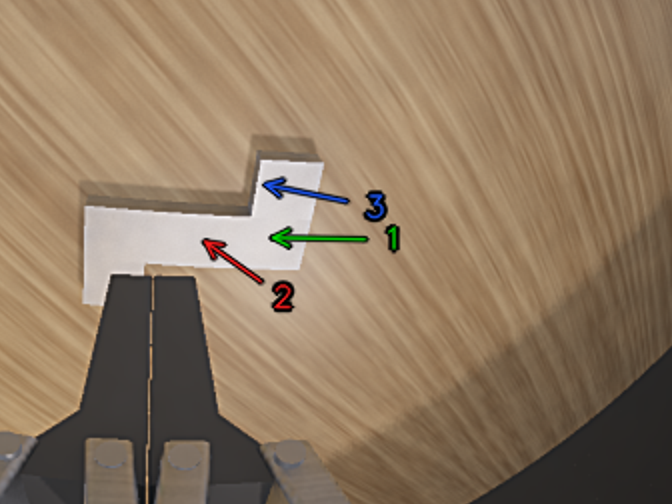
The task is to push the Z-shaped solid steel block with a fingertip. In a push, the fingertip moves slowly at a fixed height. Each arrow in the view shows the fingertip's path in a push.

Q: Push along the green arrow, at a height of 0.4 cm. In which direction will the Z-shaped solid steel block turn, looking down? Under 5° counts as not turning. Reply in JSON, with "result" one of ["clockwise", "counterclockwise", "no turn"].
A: {"result": "no turn"}

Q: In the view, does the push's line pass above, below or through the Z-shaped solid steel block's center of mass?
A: Through it

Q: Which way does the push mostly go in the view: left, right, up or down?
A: left

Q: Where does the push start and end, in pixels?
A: From (365, 239) to (273, 237)
